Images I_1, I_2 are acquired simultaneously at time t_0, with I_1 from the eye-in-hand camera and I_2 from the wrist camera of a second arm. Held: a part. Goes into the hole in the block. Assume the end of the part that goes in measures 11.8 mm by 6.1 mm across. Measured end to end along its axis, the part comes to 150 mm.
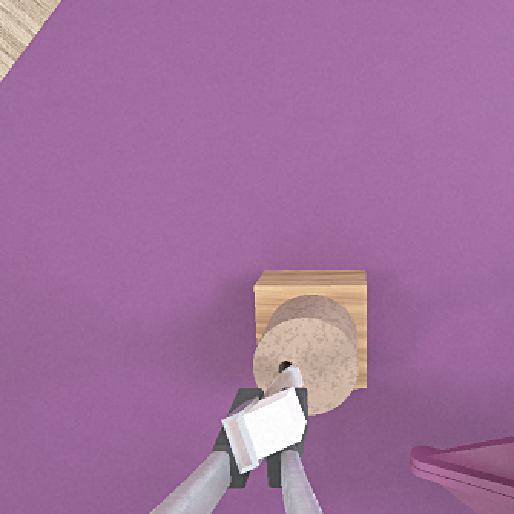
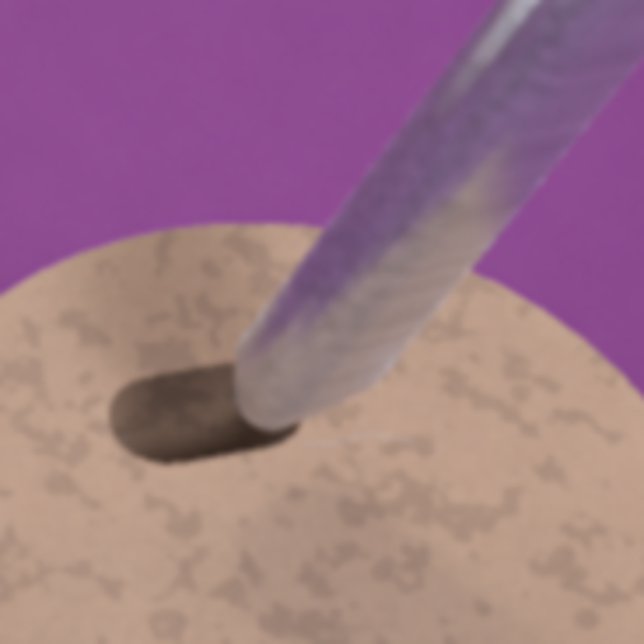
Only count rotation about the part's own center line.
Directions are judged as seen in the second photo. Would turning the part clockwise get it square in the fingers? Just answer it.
Yes
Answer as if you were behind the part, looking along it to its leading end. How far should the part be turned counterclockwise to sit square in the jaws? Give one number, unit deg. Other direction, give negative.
-22.1
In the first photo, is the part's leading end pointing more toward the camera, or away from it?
Away
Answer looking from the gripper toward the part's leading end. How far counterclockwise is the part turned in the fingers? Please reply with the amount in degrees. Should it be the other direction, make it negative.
+22.1
